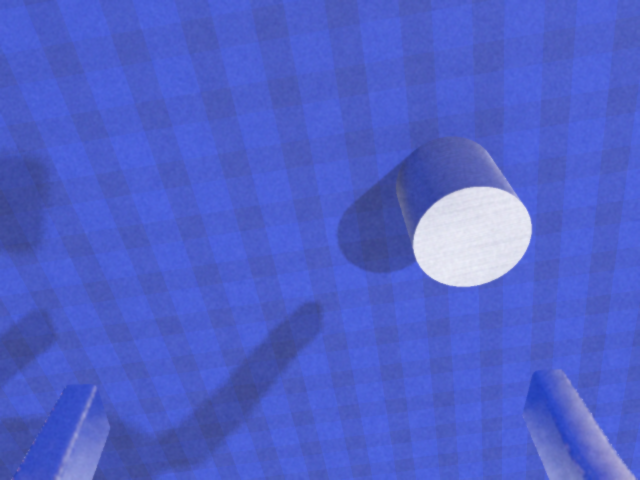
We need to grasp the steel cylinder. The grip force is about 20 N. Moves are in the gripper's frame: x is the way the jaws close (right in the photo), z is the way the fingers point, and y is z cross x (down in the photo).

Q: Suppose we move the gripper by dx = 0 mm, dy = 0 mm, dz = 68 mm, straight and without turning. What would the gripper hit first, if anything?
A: The steel cylinder
